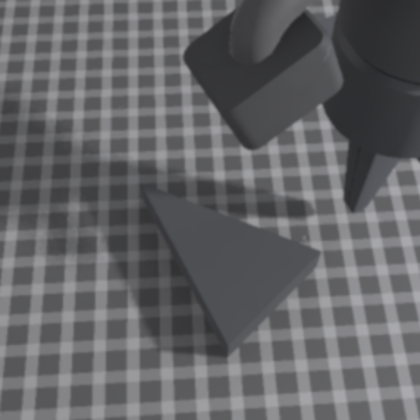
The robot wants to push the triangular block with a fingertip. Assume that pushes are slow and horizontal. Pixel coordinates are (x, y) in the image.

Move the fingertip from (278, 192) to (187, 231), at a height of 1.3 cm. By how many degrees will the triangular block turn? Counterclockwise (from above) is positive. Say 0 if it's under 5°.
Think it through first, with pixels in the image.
In the image, it goes mostly left.
The center of mass is at (227, 264). Projected to the push's height, it's at (228, 260).
The push's line passes above the center of mass.
Pushing left, above the center of mass, turns it counterclockwise.
Answer: 27
